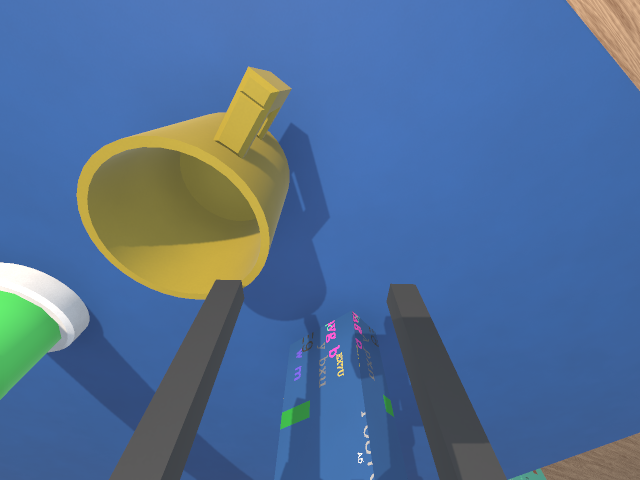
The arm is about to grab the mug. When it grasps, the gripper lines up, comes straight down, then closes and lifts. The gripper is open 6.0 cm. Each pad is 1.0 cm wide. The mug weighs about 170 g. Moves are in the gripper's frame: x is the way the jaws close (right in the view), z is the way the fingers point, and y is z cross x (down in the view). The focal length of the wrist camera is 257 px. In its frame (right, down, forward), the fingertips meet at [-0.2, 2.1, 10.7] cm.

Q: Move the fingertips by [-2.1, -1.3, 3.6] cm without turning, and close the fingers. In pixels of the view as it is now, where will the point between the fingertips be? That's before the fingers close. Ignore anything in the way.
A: [275, 221]

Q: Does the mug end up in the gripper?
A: Yes.
